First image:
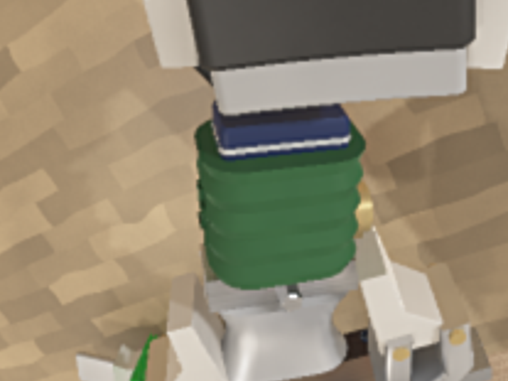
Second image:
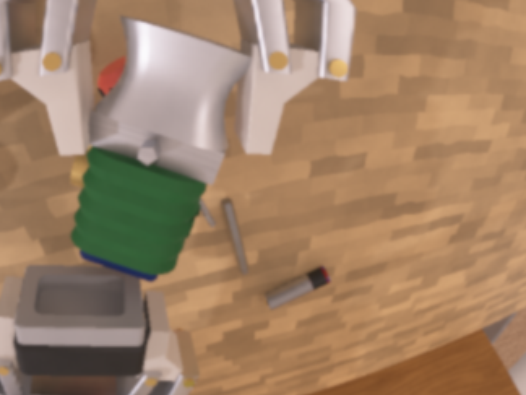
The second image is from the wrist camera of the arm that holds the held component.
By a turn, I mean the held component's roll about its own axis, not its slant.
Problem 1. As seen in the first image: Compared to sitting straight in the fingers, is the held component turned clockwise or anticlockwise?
Anticlockwise
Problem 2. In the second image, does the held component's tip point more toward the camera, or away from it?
Away
